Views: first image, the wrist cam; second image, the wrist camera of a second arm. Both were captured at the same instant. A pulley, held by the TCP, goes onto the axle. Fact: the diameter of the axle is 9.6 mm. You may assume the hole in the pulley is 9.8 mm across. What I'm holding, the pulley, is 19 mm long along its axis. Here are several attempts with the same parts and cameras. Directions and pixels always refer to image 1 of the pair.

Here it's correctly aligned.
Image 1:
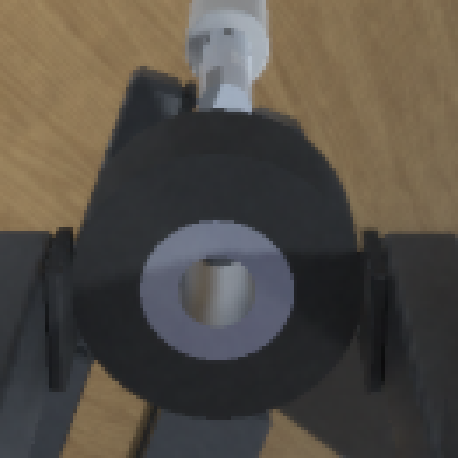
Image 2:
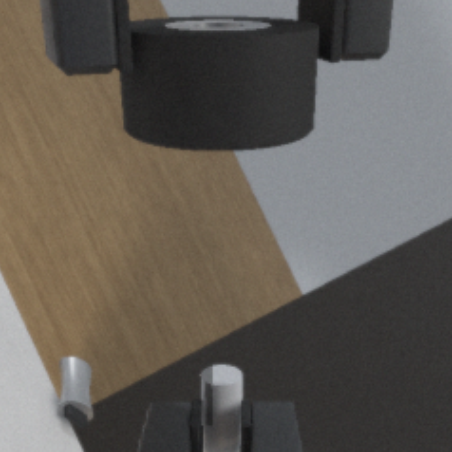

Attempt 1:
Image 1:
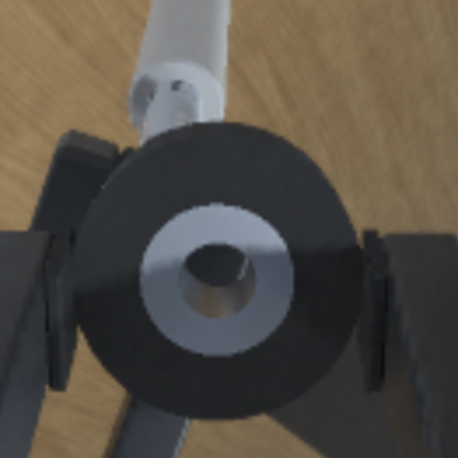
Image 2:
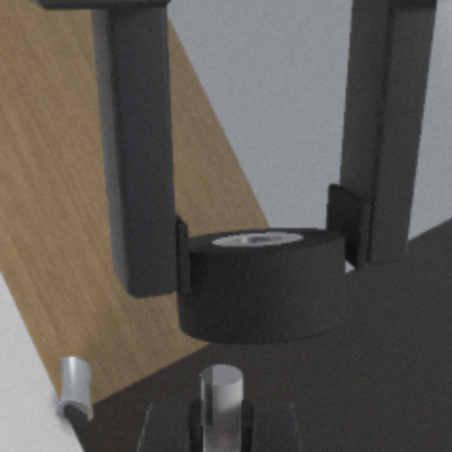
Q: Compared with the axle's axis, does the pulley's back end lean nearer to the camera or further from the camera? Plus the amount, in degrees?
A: 13° nearer
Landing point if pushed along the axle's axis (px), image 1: (219, 214)

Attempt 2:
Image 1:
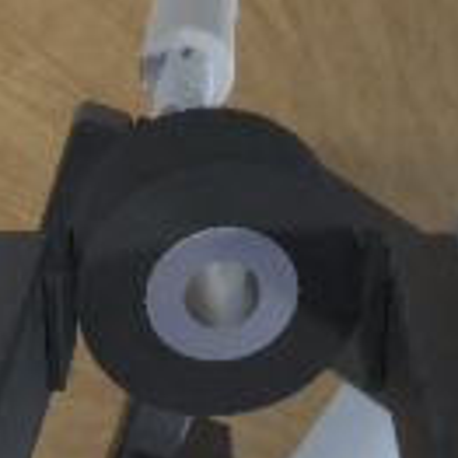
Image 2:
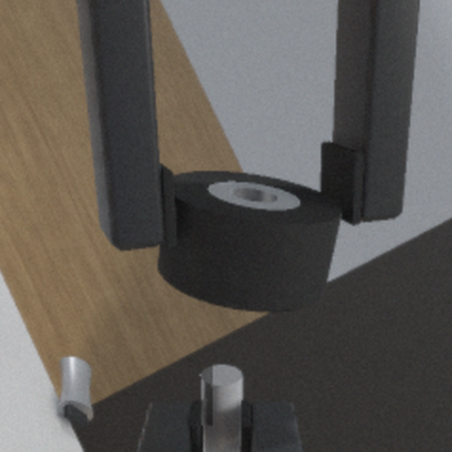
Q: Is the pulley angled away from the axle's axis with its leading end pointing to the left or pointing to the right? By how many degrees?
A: 8° left
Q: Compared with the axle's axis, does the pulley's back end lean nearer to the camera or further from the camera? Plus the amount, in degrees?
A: 0°
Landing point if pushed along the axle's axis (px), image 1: (208, 160)
